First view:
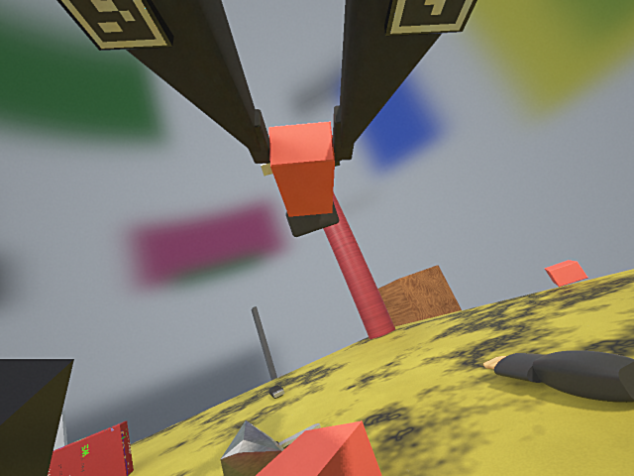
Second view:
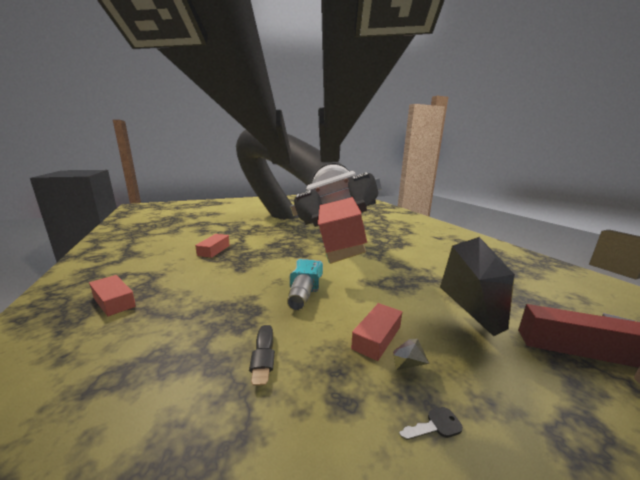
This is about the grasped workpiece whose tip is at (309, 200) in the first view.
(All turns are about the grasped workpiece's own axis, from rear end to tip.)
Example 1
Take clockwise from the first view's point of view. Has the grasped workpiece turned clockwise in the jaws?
no
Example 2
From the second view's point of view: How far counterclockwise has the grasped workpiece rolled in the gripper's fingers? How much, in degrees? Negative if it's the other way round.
-3.1
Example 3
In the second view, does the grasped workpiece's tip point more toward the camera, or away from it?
toward
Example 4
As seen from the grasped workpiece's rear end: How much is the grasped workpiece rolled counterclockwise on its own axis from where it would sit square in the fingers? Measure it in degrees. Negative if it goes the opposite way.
3.1
